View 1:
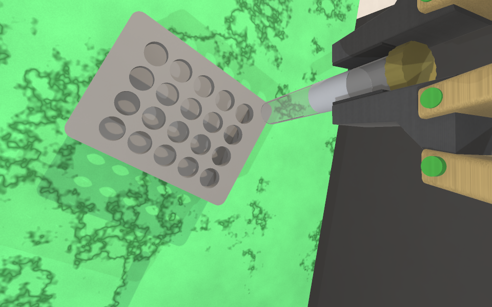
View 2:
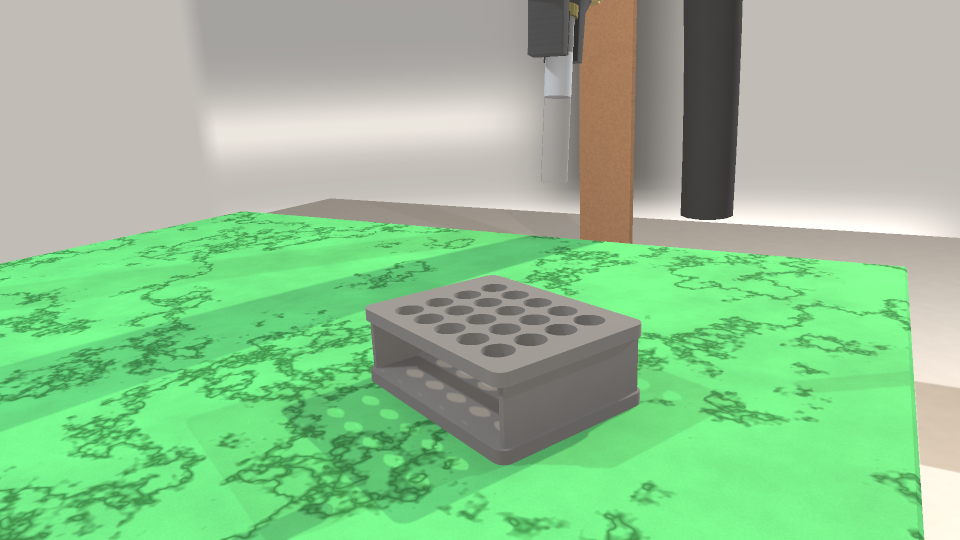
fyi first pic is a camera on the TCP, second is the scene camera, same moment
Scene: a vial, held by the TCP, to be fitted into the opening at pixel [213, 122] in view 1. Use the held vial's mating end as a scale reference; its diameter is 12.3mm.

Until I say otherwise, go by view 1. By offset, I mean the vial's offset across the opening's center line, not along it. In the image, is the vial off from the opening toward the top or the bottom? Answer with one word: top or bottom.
top
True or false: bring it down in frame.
True
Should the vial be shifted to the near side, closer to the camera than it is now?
Yes
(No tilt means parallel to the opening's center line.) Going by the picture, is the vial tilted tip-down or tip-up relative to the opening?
tip-down
